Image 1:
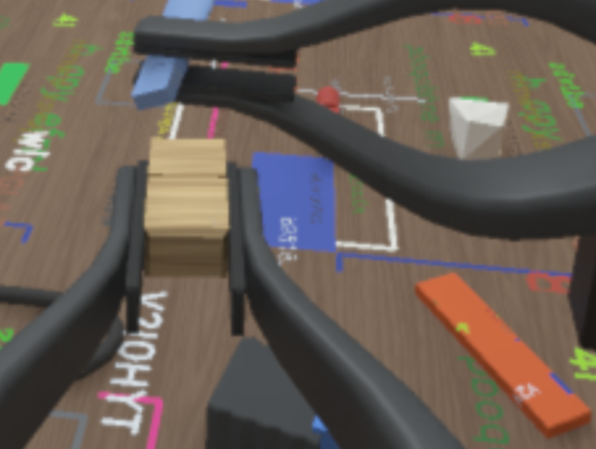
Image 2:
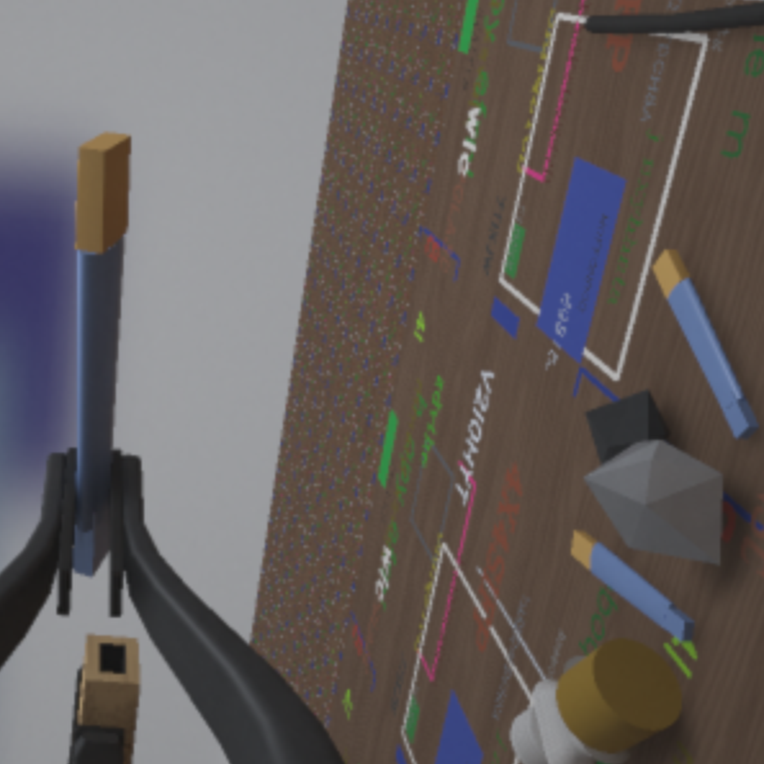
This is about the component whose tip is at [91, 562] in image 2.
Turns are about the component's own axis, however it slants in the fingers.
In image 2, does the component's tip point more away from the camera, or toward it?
Away
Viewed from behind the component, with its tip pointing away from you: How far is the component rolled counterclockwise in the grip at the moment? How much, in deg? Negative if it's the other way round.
-22
